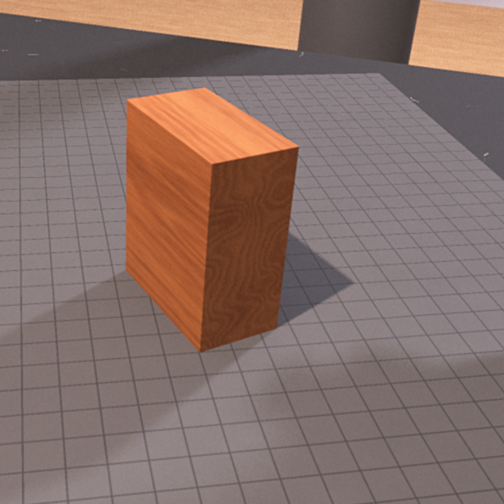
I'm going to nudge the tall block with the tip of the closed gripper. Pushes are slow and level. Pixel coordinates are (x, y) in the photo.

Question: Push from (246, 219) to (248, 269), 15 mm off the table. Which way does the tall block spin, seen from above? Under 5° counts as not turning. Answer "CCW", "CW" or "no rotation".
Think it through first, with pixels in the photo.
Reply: In the photo, it goes mostly down.
The center of mass is at (202, 215). Projected to the push's height, it's at (199, 260).
The push's line passes right of the center of mass.
Pushing down, right of the center of mass, turns it clockwise.
Answer: CW
